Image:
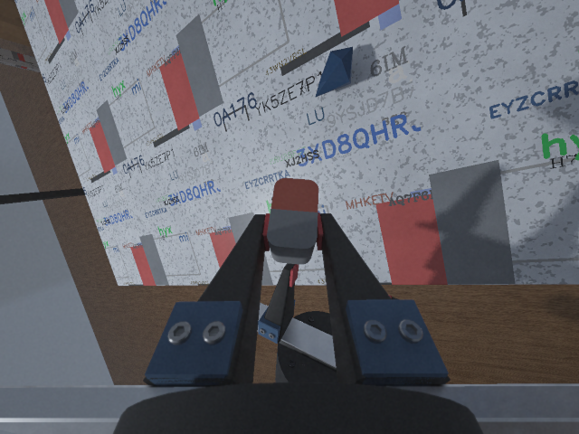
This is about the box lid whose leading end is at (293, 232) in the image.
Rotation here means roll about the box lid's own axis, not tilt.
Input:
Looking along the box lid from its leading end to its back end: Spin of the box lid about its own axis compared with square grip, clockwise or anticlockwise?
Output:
Anticlockwise
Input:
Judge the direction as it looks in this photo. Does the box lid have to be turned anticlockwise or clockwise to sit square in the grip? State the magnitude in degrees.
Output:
Anticlockwise, 6°
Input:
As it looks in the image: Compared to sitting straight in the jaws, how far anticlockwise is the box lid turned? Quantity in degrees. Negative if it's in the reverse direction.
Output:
-6
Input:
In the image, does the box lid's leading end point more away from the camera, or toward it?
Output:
Away
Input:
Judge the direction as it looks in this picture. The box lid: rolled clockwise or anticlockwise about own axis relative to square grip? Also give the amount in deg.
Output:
Clockwise, 6°
